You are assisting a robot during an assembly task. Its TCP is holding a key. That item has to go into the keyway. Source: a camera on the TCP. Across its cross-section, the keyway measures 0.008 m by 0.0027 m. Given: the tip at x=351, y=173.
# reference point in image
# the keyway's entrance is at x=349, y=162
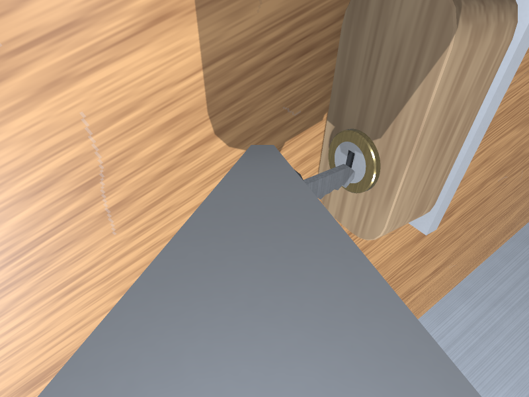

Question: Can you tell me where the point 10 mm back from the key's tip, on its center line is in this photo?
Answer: x=327, y=183
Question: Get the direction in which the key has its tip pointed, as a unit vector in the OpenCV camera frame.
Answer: [0.83, -0.34, 0.45]
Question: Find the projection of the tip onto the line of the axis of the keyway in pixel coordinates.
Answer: x=341, y=165
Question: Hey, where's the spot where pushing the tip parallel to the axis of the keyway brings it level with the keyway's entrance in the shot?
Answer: x=359, y=170
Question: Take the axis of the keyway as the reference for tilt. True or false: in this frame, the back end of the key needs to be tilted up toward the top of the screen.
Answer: True
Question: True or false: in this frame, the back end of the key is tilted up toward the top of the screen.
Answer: False
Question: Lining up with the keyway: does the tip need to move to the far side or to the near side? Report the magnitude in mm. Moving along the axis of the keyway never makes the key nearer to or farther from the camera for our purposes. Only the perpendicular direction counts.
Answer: 3.2 mm to the far side
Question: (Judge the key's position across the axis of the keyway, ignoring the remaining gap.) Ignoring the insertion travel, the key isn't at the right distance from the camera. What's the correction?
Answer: Move it farther from the camera.
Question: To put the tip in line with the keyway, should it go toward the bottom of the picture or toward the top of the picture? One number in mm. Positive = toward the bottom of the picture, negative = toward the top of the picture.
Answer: -3.4
